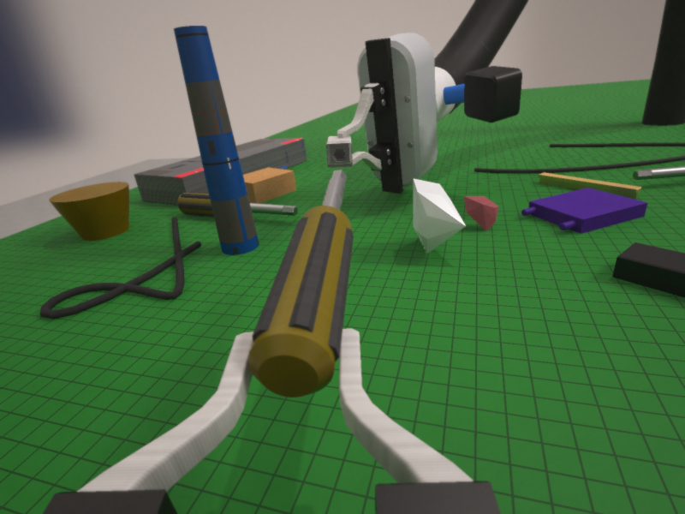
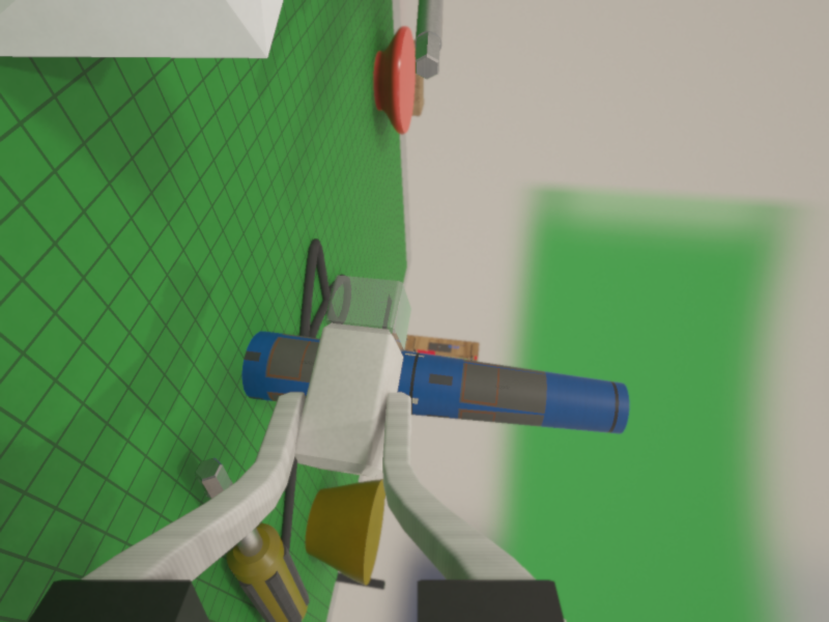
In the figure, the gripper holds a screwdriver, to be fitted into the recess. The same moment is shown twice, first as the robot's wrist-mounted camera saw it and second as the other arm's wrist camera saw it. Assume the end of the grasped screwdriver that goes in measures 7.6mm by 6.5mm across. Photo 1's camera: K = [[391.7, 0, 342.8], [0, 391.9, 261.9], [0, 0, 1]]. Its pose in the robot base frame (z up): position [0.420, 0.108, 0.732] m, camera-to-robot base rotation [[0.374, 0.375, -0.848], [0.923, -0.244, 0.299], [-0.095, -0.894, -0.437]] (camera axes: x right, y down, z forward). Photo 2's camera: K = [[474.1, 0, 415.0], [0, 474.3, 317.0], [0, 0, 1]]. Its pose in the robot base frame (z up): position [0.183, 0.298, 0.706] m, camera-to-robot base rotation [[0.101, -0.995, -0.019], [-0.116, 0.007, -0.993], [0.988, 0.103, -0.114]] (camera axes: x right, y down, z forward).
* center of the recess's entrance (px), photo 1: [339, 155]
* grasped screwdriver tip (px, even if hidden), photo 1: [339, 176]
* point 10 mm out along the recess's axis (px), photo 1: [339, 158]
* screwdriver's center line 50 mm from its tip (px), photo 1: [327, 223]
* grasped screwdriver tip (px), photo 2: [427, 68]
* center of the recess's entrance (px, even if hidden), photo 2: [375, 293]
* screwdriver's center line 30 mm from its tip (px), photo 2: [430, 1]
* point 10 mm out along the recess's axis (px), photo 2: [383, 254]
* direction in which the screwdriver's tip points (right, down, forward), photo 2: [-0.05, 0.89, -0.44]
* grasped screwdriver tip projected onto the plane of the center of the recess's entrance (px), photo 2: [381, 294]
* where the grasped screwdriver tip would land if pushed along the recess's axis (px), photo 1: [339, 152]

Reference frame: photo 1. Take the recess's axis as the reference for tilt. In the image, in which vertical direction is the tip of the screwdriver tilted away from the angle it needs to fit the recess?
Up

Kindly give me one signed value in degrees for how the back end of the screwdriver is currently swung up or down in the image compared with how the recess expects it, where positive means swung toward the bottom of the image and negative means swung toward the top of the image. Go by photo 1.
+7.1°

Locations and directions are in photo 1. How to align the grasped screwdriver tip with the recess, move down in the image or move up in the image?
down

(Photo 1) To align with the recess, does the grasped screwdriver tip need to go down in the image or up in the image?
down
